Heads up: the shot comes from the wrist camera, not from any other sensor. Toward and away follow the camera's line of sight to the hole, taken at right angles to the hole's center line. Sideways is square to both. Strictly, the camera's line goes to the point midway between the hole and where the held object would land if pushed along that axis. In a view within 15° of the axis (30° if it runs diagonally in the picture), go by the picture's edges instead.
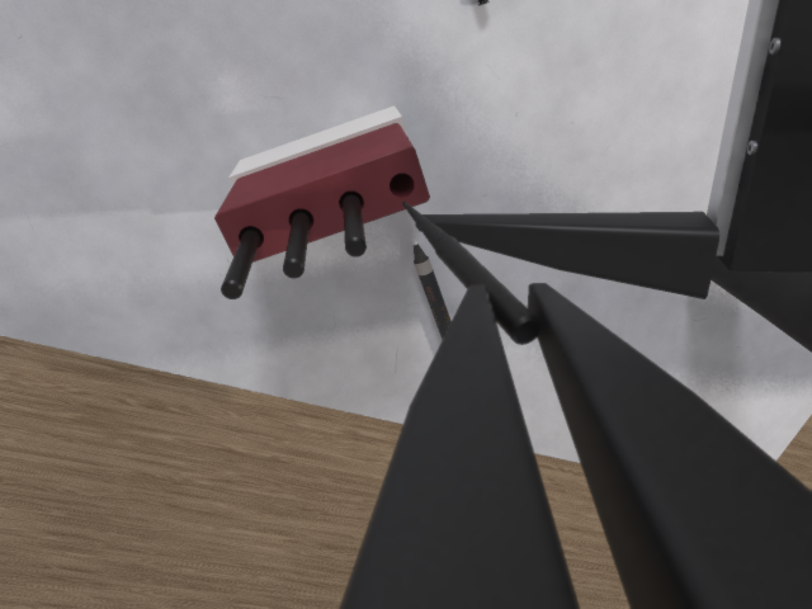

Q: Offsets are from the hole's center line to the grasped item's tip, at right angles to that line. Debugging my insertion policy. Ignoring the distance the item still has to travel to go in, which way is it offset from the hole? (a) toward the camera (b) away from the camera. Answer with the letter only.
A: a
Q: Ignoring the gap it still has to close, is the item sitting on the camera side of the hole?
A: Yes
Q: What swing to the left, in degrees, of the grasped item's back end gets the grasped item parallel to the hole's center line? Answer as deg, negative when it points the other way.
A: 9
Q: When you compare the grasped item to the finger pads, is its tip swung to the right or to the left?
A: Left
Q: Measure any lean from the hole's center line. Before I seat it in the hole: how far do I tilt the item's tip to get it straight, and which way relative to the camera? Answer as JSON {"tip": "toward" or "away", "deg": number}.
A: {"tip": "away", "deg": 4}
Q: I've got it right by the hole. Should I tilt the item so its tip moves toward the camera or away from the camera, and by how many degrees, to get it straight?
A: Tip away from the camera, 4°
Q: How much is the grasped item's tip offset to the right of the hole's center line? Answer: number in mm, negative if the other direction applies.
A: -2.2
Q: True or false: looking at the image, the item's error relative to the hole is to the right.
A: False
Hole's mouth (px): (401, 185)
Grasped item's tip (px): (403, 202)
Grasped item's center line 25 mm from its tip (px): (420, 220)
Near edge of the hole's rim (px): (397, 173)
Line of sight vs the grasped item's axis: 23°
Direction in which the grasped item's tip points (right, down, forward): [-0.28, -0.43, 0.86]
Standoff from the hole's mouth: 41.3 mm
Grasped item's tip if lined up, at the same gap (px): (411, 209)
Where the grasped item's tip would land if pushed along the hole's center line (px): (394, 179)
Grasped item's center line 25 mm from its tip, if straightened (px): (410, 220)
